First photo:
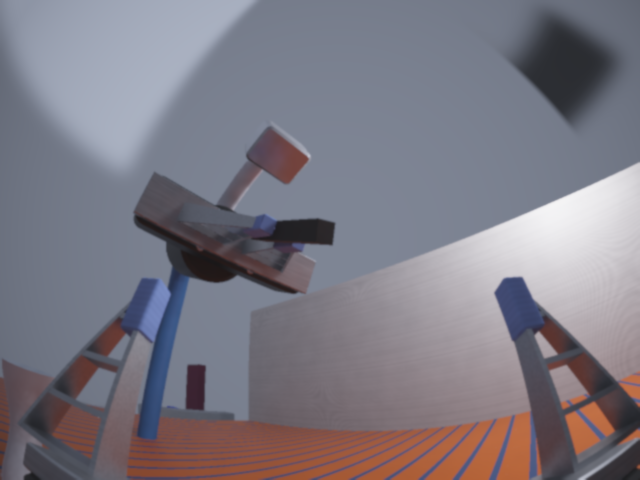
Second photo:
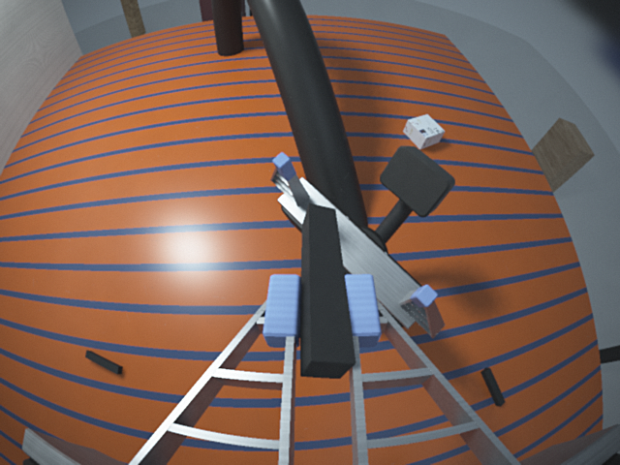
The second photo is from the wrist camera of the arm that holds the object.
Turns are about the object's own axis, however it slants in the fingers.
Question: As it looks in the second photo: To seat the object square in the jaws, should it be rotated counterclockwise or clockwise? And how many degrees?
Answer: Counterclockwise, 17 degrees
